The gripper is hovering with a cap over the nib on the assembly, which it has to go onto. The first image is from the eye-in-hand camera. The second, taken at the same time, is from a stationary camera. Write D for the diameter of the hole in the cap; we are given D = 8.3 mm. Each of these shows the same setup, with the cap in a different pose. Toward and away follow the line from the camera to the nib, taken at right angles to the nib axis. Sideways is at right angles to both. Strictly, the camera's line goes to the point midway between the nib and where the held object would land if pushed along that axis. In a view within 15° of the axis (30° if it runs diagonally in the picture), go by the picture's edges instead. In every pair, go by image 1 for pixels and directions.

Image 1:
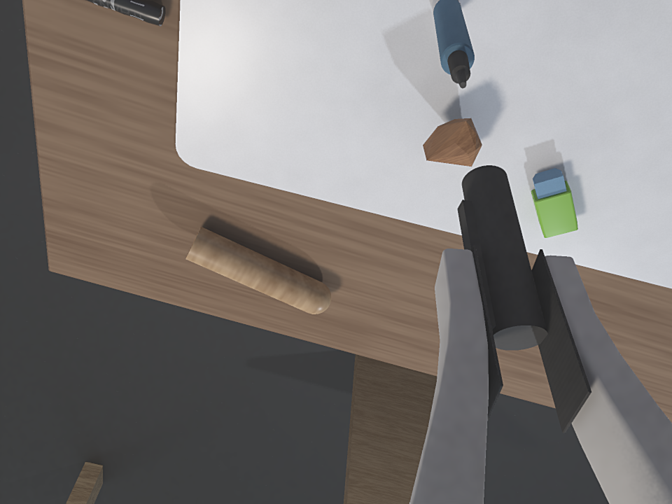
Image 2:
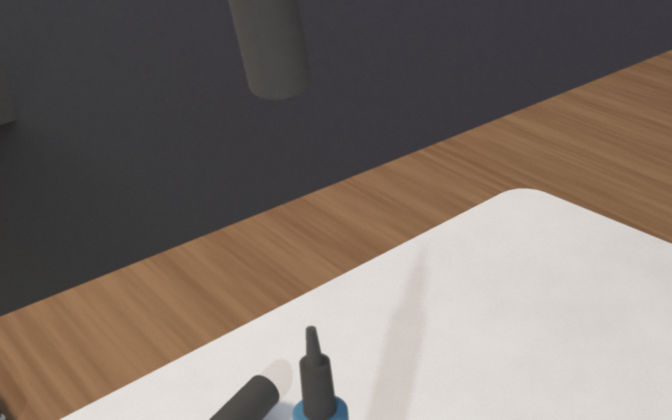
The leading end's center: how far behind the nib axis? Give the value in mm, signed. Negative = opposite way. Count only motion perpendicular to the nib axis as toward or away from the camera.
1.4

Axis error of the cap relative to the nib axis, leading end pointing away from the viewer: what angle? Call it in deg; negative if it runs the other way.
-12.9
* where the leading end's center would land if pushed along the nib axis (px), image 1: (464, 88)

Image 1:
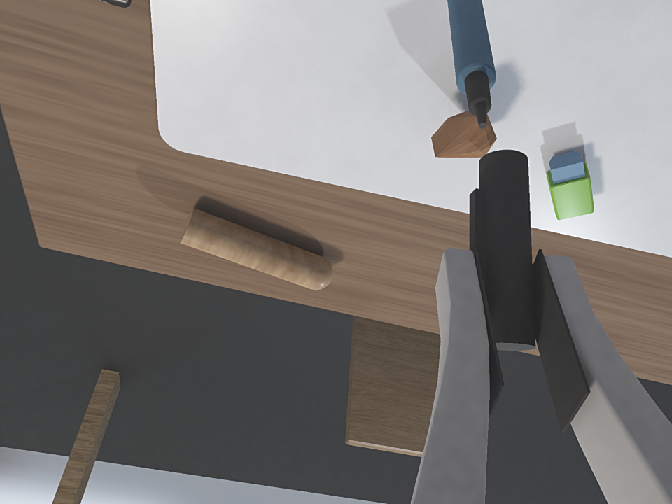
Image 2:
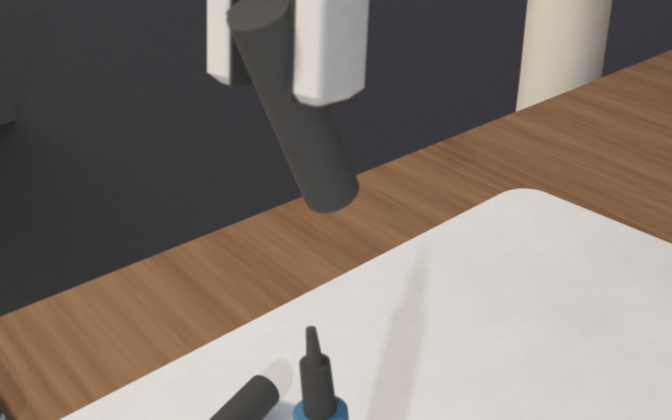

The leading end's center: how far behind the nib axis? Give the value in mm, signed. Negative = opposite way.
-10.8

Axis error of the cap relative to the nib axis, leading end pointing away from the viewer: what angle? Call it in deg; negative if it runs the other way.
-18.1
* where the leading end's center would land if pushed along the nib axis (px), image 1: (491, 93)

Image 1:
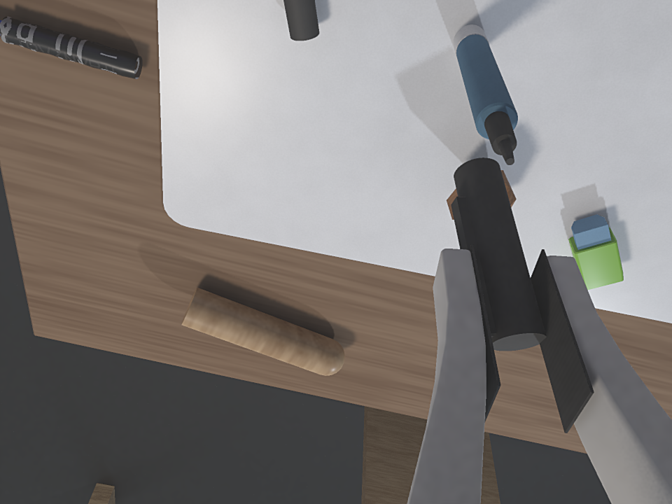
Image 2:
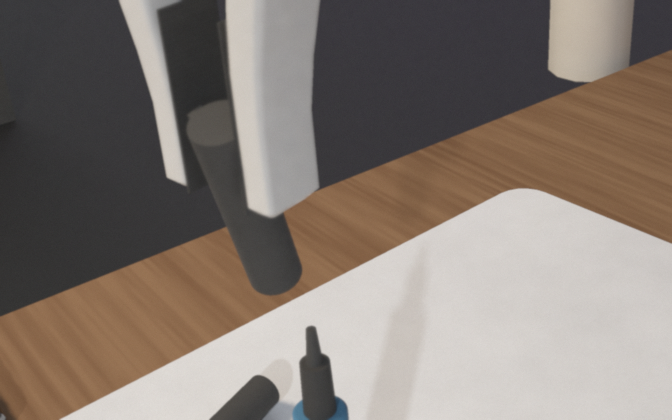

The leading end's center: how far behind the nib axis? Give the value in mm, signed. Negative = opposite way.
-6.5

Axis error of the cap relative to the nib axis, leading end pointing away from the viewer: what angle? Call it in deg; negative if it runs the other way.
-20.9
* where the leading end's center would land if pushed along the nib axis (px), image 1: (472, 153)

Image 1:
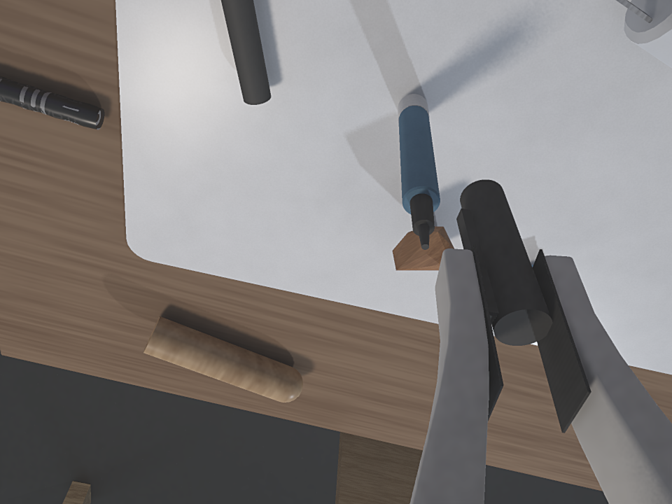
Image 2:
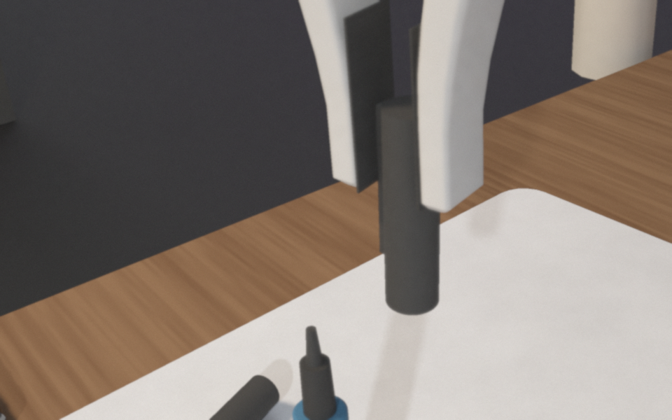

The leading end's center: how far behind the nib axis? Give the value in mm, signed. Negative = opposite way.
-15.4

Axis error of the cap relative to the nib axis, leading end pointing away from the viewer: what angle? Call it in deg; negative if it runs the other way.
-0.8
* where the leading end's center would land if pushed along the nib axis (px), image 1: (481, 195)

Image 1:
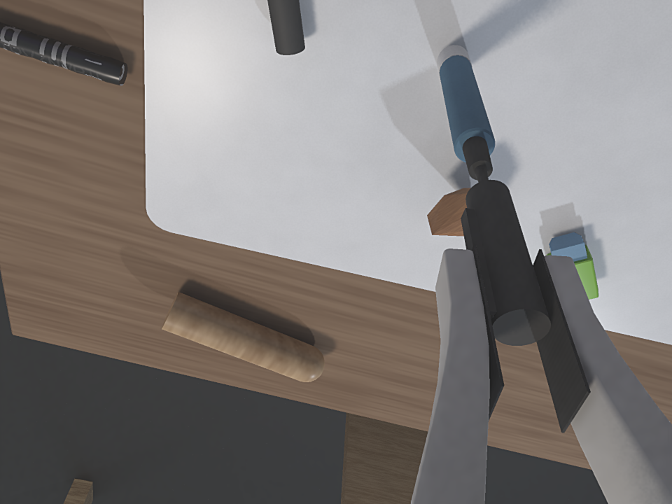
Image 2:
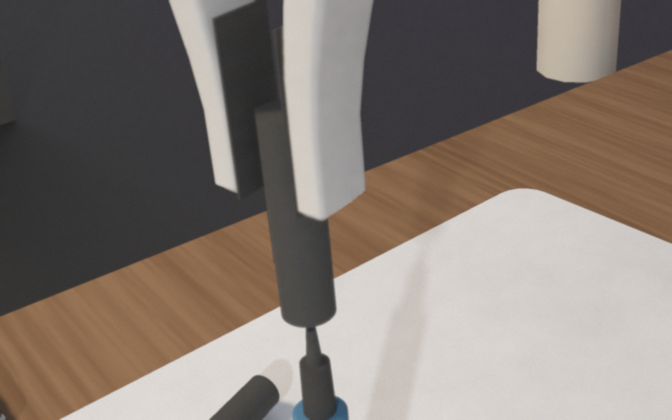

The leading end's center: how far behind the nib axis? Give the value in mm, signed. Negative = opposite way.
0.0

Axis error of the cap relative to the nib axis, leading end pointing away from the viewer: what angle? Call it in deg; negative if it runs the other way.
0.0
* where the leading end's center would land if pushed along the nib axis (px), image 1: (485, 188)

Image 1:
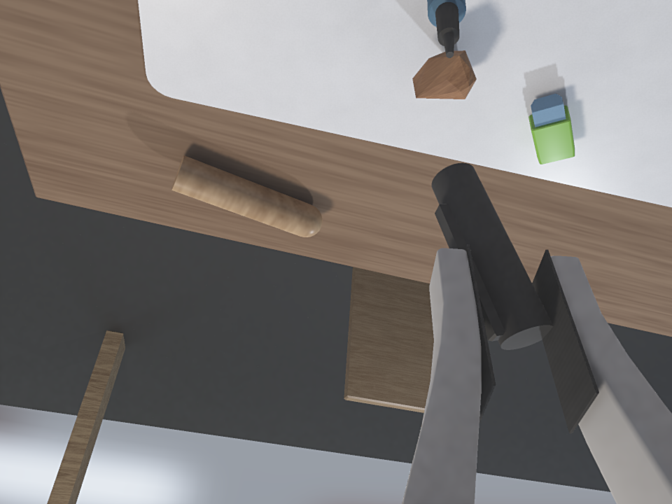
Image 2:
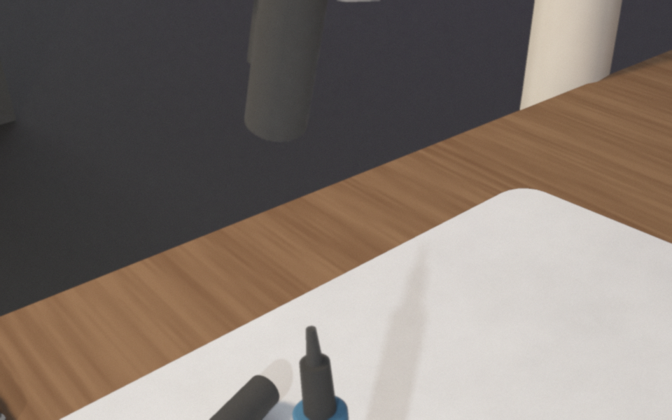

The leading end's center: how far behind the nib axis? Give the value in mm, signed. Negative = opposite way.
1.9

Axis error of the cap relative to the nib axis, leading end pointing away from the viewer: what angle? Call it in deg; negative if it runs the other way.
-4.5
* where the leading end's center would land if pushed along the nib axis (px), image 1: (445, 60)
